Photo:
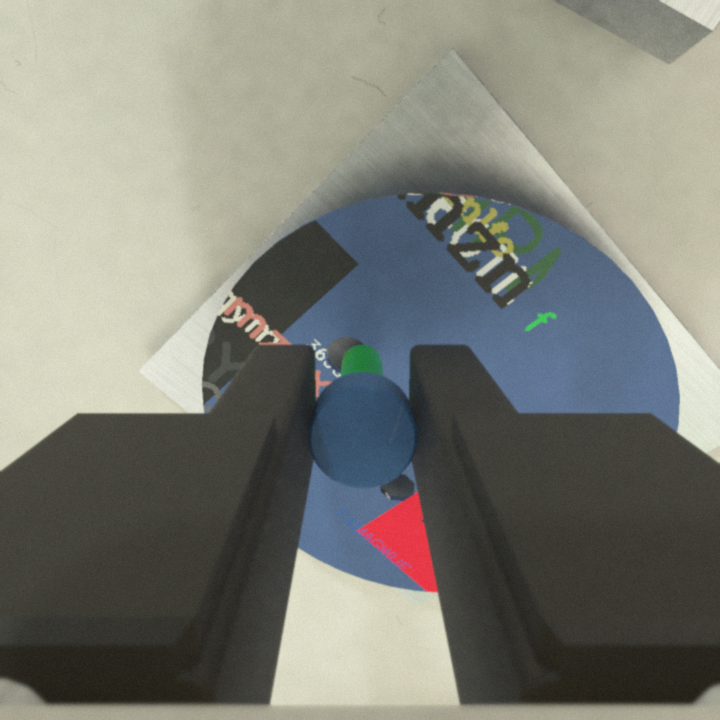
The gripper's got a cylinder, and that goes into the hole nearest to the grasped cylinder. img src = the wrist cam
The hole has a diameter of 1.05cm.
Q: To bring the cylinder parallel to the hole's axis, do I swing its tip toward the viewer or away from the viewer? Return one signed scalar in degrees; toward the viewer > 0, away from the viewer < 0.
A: +17
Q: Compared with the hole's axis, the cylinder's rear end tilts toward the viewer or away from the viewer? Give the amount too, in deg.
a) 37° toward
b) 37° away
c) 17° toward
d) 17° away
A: c
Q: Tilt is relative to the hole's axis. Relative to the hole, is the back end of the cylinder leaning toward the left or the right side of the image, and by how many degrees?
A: Toward the right side, 4 degrees
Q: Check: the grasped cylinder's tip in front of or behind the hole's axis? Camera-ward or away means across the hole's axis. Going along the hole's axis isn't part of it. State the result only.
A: In front
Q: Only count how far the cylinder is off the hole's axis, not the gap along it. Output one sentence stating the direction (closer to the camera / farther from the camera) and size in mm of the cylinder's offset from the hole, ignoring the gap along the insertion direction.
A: The cylinder is 3.5 mm closer to the camera.
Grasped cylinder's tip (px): (362, 364)
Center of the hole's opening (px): (347, 356)
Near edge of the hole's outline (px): (353, 338)
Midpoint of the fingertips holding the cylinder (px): (362, 398)
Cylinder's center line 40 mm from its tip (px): (362, 427)
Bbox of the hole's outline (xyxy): [326, 337, 369, 375]
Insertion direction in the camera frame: [0.15, -0.48, 0.86]
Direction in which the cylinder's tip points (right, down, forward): [0.00, -0.25, 0.97]
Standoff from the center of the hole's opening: 7.3 mm
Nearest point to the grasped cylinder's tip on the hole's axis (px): (342, 371)
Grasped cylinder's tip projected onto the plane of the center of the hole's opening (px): (366, 349)
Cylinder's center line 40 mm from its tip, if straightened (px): (326, 478)
